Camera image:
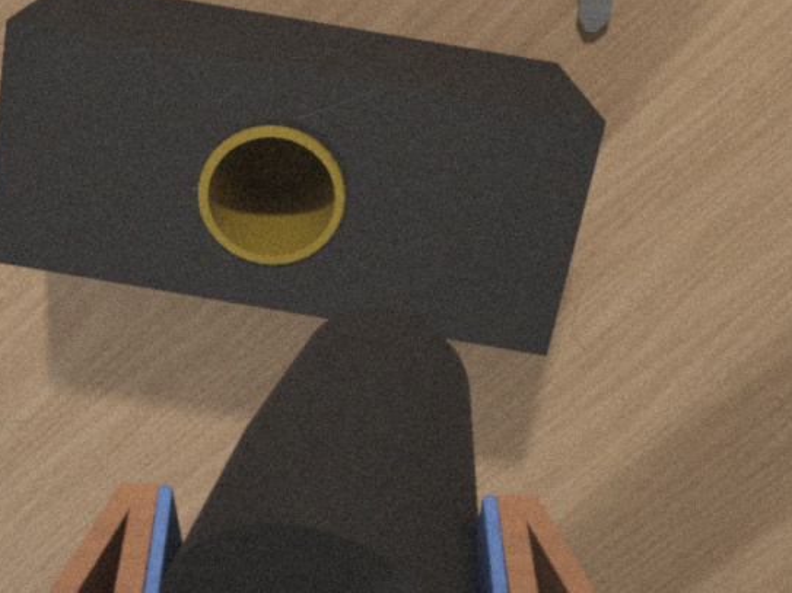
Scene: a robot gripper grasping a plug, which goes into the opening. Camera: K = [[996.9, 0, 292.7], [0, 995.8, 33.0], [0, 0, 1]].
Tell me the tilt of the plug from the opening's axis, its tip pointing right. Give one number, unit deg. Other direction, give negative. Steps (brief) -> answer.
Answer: Tip at (382, 386)
30 mm back along its center line: (327, 582)
If it were straight, that would be at (398, 586)
The difference has a component of 70.4 px left
At about 11.5 px/mm, that's 70.4 / 11.5 = 6.1 mm
Its back end leans asin(6.1 / 30) = 12° that way, so its tip points right
Answer: +12
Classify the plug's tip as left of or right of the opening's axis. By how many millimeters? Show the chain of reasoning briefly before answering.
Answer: Tip at (382, 386), opening at (271, 197)
Gap along the axis ≈ 80.1 mm
Pushed straight in, it lands at (363, 147)
Its miss has a component of 89.7 px right
Scale that way ≈ 5.12 px/mm
Offset = 89.7 / 5.12 = 17.5 mm
Answer: right, 17.5 mm
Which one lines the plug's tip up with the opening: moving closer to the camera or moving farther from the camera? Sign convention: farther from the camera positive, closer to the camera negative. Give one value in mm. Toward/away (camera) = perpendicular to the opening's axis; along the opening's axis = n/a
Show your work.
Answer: Tip at (382, 386), opening at (271, 197)
Gap along the axis ≈ 80.1 mm
Pushed straight in, it lands at (363, 147)
Its miss has a component of 54.7 px closer to the camera
Scale that way ≈ 4.8 px/mm
Offset = 54.7 / 4.8 = 11.4 mm
Answer: +11.4
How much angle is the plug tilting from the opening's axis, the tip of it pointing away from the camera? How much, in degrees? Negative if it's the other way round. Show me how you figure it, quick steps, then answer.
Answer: If it were straight, the plug would be seen about 33° from end-on
It's seen about 35° from end-on
Its back end leans 35 - 33 = 2° farther from the camera, so its tip points closer to the camera
Answer: -2
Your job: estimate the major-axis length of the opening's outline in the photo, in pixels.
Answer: 128 px
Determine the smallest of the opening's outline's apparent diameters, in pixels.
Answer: 118 px
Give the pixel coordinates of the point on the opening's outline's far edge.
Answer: (269, 256)
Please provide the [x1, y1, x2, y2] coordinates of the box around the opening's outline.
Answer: [207, 137, 335, 256]
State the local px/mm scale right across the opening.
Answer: 5.1
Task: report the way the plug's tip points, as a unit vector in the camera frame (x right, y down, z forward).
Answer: [0.25, -0.24, 0.94]
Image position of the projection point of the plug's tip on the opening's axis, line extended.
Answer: (229, 462)
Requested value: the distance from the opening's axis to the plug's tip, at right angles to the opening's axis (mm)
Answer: 20.9 mm
